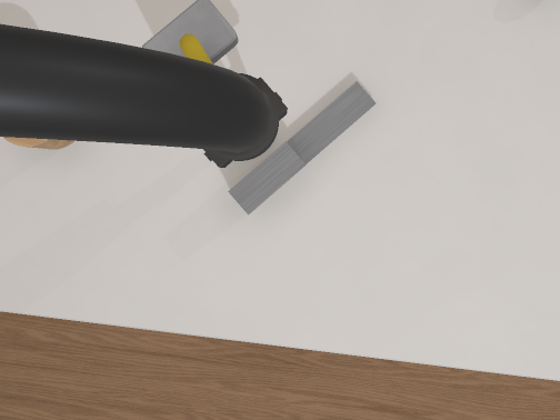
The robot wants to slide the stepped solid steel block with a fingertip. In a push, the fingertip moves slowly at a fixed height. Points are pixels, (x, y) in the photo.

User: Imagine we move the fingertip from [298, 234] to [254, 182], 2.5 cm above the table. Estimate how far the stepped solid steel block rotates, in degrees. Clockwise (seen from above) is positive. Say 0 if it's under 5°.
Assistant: 16
